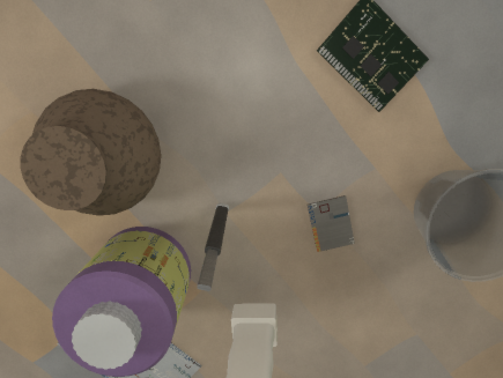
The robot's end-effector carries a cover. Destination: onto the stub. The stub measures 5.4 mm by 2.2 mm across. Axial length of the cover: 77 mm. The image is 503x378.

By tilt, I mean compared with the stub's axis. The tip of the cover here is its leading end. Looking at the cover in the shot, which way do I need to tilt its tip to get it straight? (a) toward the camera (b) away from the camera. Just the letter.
b
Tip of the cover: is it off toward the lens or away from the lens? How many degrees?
Toward the lens, 6°
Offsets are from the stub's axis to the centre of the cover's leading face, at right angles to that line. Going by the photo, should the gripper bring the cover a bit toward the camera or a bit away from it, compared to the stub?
A bit toward the camera, 8.6 mm.
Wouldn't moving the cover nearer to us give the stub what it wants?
Yes
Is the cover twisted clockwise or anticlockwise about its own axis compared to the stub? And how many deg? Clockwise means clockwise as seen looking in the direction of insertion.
anticlockwise, 15°
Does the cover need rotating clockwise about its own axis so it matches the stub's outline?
yes
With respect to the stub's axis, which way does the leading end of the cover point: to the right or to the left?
right
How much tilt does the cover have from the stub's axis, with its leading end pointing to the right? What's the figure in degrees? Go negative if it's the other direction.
4
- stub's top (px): (204, 287)
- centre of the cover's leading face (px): (255, 317)
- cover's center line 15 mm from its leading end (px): (252, 343)
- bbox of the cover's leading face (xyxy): [233, 302, 277, 330]
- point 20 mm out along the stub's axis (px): (197, 314)
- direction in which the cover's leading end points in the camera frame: [0.08, -0.41, 0.91]
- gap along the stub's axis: 3.0 mm
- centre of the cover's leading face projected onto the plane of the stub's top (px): (255, 313)
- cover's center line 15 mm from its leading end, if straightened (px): (256, 339)
